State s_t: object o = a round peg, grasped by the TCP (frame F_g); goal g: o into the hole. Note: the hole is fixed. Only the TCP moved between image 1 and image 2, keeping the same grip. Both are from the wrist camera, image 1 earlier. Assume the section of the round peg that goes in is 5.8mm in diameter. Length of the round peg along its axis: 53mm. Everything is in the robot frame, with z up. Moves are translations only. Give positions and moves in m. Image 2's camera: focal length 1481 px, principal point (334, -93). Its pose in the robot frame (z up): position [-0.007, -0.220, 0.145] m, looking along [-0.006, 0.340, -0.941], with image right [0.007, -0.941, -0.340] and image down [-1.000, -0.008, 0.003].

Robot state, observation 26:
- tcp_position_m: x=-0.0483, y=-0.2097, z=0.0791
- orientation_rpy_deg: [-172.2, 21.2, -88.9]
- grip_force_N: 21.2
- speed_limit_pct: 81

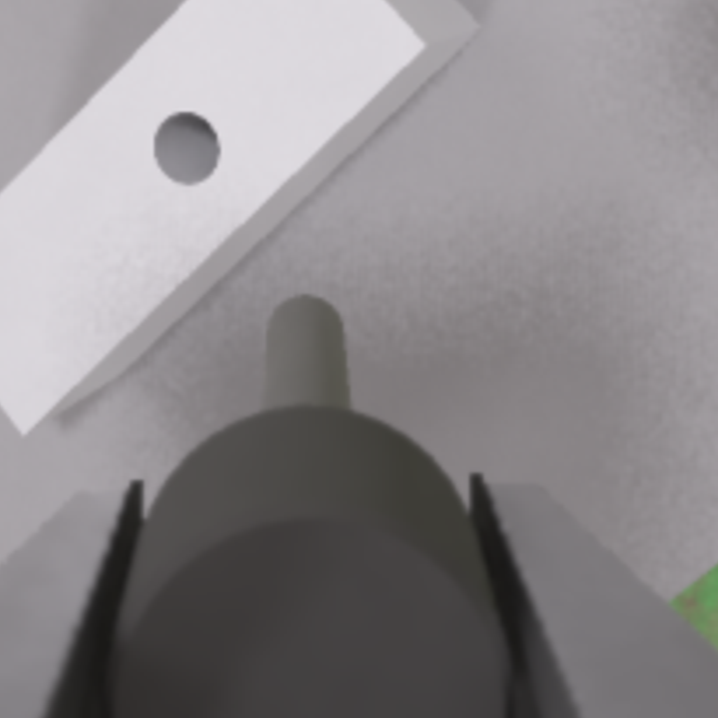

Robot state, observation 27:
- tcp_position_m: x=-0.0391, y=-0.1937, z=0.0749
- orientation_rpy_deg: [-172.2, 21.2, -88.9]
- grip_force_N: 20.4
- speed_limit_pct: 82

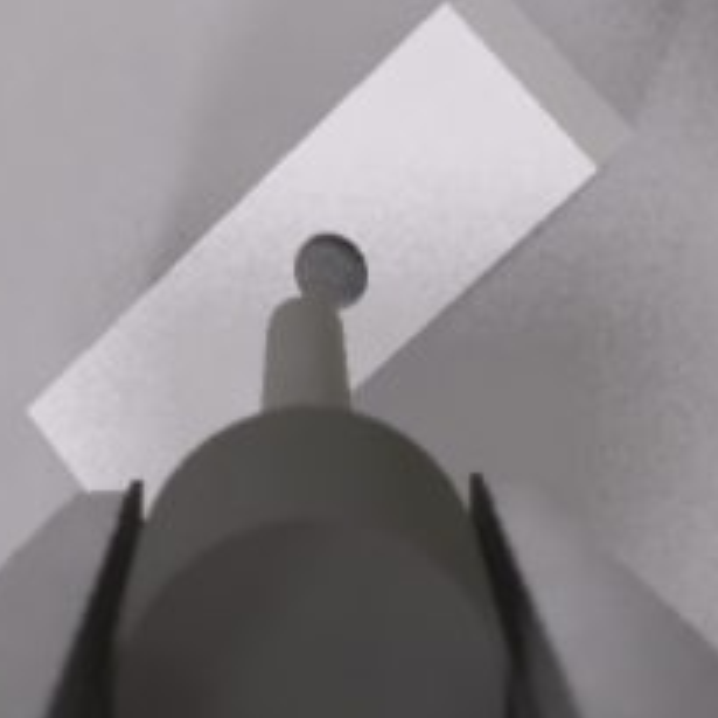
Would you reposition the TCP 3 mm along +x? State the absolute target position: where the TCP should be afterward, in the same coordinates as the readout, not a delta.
x=-0.0361, y=-0.1937, z=0.0749
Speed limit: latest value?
82%
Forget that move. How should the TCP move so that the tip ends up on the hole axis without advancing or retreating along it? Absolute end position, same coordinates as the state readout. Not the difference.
x=-0.0393, y=-0.1892, z=0.0749
